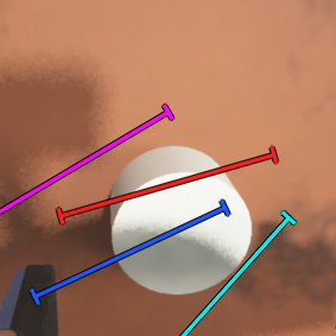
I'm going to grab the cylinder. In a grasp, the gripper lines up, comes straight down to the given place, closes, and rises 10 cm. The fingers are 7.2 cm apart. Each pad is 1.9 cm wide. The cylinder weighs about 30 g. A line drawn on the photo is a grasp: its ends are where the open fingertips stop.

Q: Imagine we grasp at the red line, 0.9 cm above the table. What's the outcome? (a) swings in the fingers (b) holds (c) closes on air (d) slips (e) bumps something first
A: b
